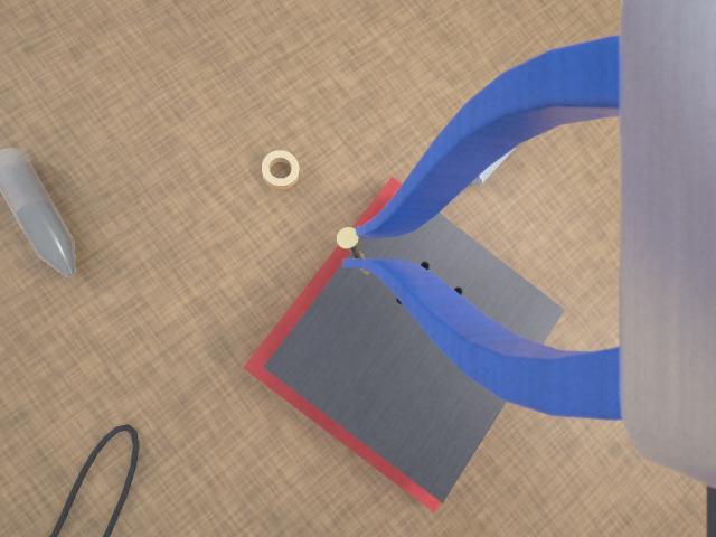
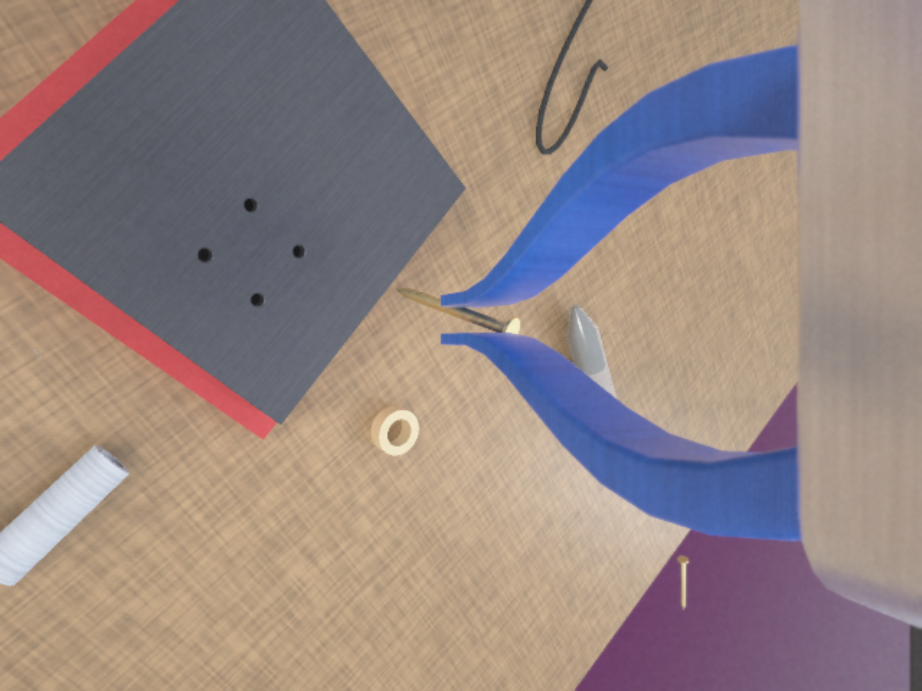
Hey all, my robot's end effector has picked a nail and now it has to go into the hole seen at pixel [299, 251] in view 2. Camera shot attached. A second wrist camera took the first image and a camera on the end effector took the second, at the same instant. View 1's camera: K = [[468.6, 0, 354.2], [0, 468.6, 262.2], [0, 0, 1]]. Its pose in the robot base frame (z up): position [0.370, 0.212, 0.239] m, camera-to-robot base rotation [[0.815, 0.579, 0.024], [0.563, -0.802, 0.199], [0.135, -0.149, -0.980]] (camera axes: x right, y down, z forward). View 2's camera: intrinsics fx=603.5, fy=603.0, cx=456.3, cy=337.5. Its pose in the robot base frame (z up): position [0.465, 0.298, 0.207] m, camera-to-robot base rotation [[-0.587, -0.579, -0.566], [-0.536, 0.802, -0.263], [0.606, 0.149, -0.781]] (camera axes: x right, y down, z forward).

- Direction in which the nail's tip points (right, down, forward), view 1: [0.20, 0.32, 0.93]
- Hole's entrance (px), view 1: (401,299)
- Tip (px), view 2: (396,289)
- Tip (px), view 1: (368,274)
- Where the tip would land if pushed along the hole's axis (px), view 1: (359,281)
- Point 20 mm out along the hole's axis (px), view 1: (412,296)

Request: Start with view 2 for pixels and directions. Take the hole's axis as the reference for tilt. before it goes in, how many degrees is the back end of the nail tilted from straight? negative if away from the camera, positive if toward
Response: -20°

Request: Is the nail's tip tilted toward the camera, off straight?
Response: Yes.
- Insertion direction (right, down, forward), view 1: [-0.14, 0.15, 0.98]
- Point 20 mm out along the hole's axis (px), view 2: (328,254)

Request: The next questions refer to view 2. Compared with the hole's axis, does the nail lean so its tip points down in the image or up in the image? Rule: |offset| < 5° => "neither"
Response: Up

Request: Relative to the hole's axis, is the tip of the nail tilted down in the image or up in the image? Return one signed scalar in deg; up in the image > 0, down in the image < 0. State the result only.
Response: +9
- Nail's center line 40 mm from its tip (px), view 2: (510,330)
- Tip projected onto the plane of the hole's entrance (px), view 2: (353,282)

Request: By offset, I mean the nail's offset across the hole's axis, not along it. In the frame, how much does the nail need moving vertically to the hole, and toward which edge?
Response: 7.4 mm, toward the top edge

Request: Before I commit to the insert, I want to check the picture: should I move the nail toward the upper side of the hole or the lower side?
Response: Move it toward the upper side in the picture.

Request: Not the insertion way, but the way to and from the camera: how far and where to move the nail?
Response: 19.8 mm closer to the camera

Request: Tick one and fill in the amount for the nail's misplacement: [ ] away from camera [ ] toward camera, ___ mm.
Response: Away from camera, 19.8 mm

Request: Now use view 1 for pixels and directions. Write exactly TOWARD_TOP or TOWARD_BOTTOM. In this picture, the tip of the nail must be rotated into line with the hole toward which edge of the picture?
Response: TOWARD_TOP
